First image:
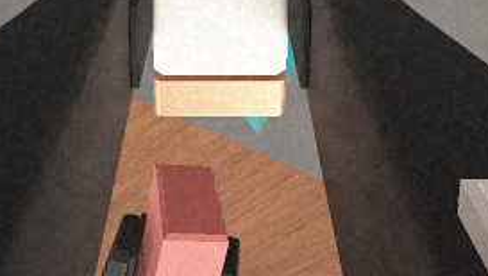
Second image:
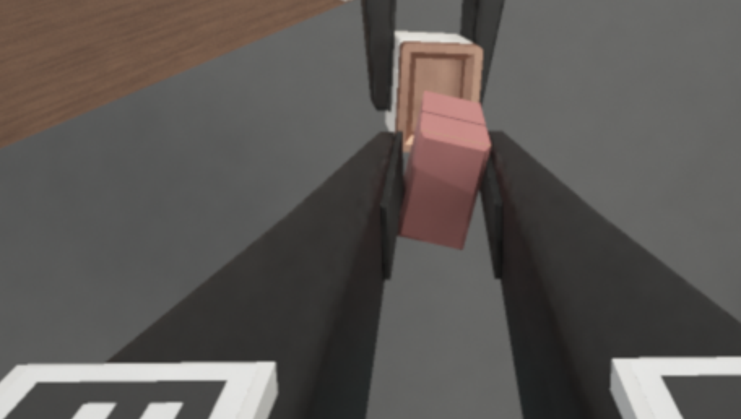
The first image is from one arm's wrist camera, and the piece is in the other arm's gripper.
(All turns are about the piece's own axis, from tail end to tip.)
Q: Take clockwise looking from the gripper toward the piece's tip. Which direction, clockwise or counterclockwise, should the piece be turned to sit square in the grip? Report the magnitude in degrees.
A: counterclockwise, 14°
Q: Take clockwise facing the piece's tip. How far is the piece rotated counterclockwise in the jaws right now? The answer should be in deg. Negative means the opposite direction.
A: 14
